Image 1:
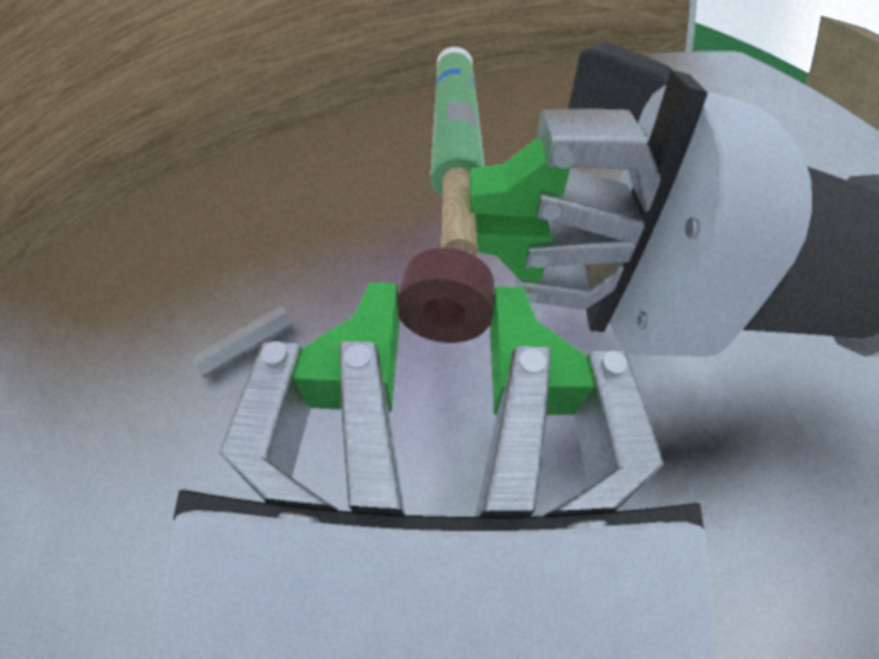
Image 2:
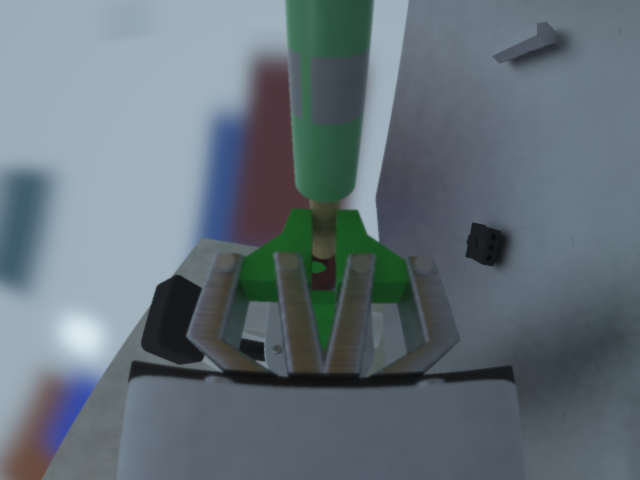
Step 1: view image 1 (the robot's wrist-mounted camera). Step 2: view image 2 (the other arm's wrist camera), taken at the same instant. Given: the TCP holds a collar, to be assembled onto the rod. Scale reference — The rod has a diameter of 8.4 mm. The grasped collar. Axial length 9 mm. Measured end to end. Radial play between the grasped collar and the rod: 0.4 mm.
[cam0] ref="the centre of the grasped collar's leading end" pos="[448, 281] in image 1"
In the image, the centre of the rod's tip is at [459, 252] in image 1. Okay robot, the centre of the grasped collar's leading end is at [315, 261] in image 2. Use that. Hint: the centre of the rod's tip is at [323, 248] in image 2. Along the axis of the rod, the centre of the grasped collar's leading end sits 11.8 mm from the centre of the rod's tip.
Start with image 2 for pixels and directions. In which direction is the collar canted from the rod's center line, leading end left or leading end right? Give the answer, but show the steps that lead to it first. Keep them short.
Leading end at [315, 261]
10 mm back along its center line: [314, 272]
If it were straight, that would be at [315, 275]
The difference has a component of 1.0 px left
At about 2.56 px/mm, that's 1.0 / 2.56 = 0.4 mm
Its tail end leans asin(0.4 / 10) = 2° that way, so its leading end points right
So: right
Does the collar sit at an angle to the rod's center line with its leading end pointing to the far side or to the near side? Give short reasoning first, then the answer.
Leading end at [315, 261]
10 mm back along its center line: [314, 272]
If it were straight, that would be at [315, 275]
The difference has a component of 2.3 px to the far side
At about 2.2 px/mm, that's 2.3 / 2.2 = 1.0 mm
Its tail end leans asin(1.0 / 10) = 6° that way, so its leading end points to the near side
So: near side
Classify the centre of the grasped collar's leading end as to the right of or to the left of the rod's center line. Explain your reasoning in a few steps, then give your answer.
Leading end at [315, 261], rod at [323, 248]
Gap along the axis ≈ 11.8 mm
Pushed straight on, it lands at [315, 242]
Its miss has a component of 7.7 px left
Scale that way ≈ 3.01 px/mm
Offset = 7.7 / 3.01 = 2.6 mm
So: left
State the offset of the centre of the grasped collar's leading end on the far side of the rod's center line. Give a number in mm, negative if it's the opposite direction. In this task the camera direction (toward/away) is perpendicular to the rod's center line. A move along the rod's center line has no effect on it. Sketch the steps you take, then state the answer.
Image 2: leading end at [315, 261], rod at [323, 248]
Image 1: leading end at [448, 281], rod at [459, 252]
Let g be the gap along the axis, d the offset away from image 2's camera, and s the offset to the right in image 2
s ≈ -2.6 mm
In image 2 it looks 4.8 mm out along the axis: 0.58 g - 0.82 d - 0.02 s = 4.8
In image 1 it looks -2.3 mm across the axis (right is positive): -1.0 d - 0.06 s = -2.3
Solving: g = 11.7 mm, d = 2.5 mm
So: 2.5
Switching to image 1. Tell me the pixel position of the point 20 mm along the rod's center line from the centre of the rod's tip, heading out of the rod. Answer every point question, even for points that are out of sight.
[460, 319]
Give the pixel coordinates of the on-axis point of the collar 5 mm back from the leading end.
[446, 298]
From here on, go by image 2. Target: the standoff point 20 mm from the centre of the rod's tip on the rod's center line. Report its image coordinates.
[322, 278]
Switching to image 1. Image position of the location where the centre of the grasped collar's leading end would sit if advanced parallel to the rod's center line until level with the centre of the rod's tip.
[449, 243]
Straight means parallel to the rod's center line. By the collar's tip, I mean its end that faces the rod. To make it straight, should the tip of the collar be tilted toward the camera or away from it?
The tip should be tilted 3° toward the camera.
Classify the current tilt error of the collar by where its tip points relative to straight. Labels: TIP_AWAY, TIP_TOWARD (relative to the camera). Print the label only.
TIP_AWAY
